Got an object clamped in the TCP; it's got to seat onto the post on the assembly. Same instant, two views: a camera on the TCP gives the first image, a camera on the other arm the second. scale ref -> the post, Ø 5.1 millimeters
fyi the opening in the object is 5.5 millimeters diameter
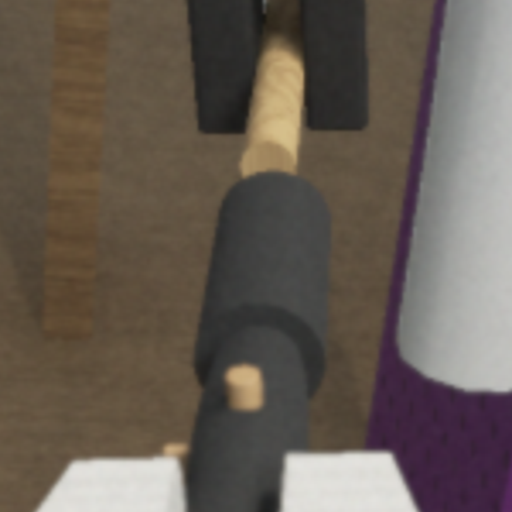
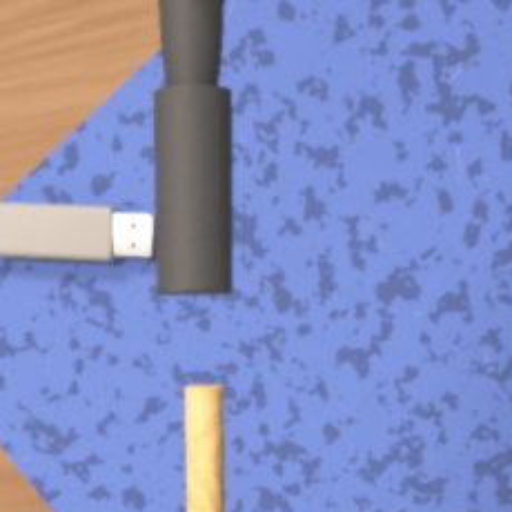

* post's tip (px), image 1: (268, 167)
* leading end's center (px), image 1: (274, 222)
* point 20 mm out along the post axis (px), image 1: (256, 265)
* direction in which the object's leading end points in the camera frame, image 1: [0.00, -0.55, 0.83]
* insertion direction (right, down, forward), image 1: [0.00, -0.55, 0.83]
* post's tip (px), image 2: (204, 385)
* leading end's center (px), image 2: (194, 294)
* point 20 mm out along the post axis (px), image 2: (203, 226)
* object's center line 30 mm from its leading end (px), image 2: (191, 41)
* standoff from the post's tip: 11.7 mm
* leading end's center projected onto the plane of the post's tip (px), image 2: (196, 386)
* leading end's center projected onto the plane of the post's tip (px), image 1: (280, 167)
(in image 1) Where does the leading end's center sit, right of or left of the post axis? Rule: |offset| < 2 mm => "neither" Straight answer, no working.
neither
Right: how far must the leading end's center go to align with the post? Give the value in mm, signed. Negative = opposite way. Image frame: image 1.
-1.1
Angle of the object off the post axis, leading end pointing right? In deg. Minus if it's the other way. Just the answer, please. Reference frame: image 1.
0
